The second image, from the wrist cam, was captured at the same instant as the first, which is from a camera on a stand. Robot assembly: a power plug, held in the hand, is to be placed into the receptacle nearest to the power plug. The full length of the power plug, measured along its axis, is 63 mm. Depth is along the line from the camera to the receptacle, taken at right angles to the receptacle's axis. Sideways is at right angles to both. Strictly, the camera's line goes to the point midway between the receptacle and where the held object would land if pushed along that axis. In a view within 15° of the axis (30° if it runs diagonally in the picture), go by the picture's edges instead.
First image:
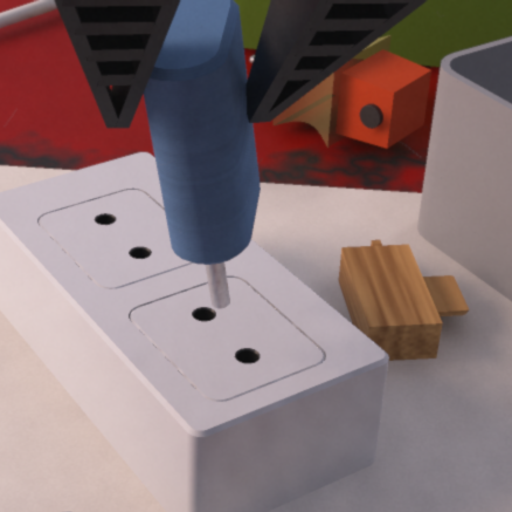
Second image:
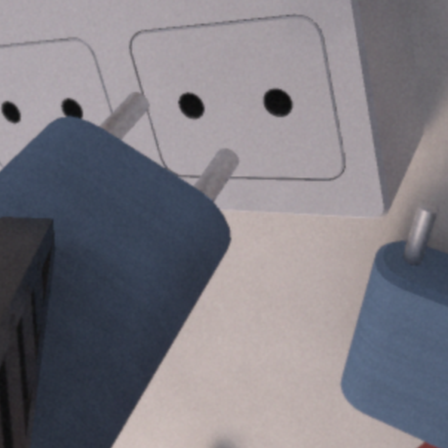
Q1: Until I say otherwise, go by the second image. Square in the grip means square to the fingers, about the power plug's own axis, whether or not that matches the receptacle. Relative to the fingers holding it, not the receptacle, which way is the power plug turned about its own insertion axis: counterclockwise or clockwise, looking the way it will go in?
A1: Clockwise
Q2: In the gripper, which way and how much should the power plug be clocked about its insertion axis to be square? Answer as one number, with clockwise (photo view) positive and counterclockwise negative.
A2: -26°
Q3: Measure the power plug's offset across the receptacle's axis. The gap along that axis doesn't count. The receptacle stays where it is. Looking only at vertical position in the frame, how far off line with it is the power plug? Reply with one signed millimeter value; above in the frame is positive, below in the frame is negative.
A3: +3.1 mm
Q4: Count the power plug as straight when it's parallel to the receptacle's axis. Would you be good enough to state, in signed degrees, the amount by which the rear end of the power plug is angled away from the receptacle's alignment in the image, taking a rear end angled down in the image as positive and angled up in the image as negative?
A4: +6°
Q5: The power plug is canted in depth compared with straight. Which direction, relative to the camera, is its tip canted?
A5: Toward the camera
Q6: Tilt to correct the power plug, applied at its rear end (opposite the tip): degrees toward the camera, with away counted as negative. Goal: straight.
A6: 7°
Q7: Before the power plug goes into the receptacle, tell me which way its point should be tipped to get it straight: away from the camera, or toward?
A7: Away
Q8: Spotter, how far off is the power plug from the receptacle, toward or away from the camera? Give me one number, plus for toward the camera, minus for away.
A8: -1.4 mm
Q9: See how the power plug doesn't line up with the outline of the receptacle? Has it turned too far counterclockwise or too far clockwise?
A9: clockwise
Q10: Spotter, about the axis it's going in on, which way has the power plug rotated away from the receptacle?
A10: Clockwise
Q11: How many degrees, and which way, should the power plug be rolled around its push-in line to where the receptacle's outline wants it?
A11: 40° counterclockwise.
